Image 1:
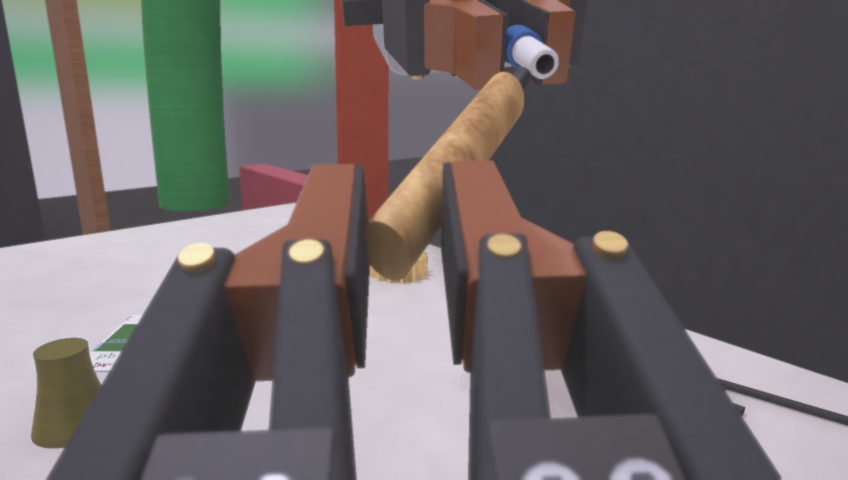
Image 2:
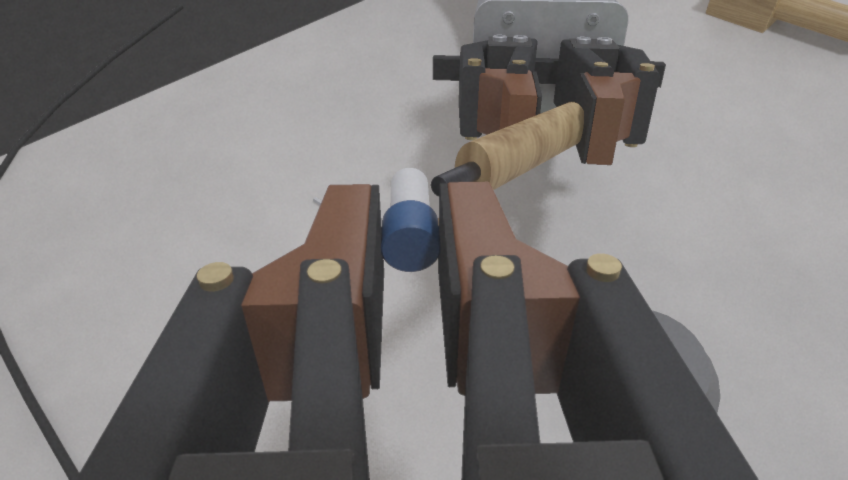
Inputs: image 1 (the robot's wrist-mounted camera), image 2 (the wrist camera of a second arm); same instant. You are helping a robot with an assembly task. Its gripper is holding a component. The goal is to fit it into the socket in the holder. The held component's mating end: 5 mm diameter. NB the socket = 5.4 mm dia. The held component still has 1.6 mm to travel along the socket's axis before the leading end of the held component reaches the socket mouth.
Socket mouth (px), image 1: (545, 64)
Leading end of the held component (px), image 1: (523, 75)
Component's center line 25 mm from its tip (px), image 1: (488, 120)
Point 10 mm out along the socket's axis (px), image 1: (559, 74)
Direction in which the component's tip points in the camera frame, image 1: [0.45, -0.62, 0.64]
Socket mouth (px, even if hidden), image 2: (409, 183)
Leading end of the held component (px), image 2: (439, 186)
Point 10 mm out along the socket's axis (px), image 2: (408, 161)
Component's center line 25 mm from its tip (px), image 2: (494, 160)
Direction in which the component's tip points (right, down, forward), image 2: [-0.59, 0.34, -0.73]
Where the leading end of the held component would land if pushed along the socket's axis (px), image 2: (439, 190)
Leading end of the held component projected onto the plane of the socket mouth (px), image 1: (521, 73)

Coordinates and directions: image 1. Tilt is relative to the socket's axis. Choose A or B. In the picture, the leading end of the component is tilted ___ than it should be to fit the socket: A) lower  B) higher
B

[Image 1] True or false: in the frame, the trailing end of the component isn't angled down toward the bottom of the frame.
False

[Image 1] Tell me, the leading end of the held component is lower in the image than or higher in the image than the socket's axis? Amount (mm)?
2 mm lower

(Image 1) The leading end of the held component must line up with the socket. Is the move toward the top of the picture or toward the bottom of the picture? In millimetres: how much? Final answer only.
2 mm up

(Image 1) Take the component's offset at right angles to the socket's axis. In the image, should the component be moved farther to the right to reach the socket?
Yes

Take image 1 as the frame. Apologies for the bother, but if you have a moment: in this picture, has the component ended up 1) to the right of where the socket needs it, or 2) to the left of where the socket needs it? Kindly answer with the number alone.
2

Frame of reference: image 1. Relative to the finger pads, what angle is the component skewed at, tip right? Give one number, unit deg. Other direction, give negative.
+29

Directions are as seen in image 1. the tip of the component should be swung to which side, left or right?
left

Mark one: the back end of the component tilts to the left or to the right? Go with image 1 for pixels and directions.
left

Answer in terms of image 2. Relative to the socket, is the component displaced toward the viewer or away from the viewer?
Away from the viewer

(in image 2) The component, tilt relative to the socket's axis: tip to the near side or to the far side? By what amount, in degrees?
15 deg to the near side

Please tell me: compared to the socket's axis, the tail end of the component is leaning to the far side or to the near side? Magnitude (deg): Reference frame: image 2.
15 deg to the far side
